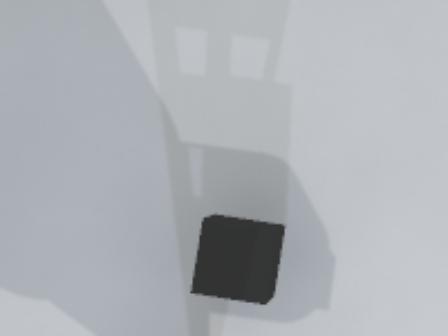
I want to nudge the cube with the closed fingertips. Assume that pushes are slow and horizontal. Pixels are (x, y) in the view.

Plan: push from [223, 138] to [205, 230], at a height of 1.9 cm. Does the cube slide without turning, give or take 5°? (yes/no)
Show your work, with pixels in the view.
In the view, it goes mostly down.
The center of mass is at [239, 258].
The push's line passes left of the center of mass.
Pushing down, left of the center of mass, turns it counterclockwise.
Answer: no
